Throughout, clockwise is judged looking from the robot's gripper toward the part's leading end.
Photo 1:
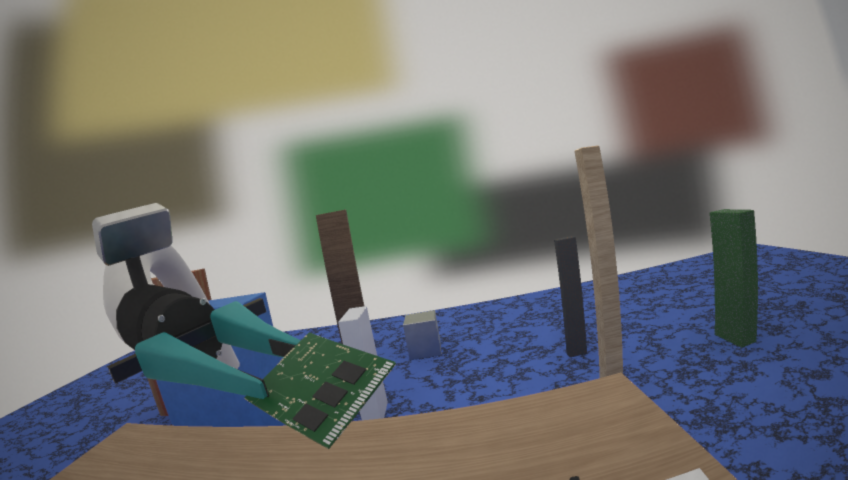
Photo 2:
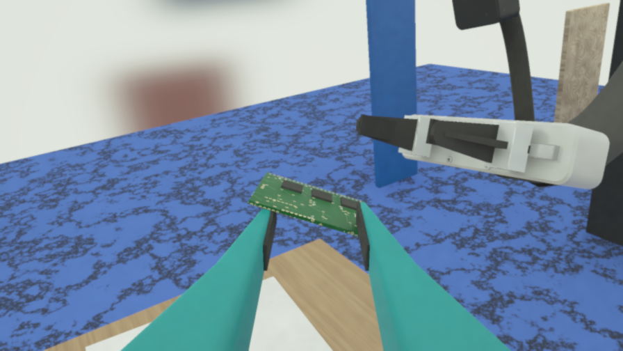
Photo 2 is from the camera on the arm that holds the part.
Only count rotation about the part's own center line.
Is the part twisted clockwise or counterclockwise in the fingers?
clockwise
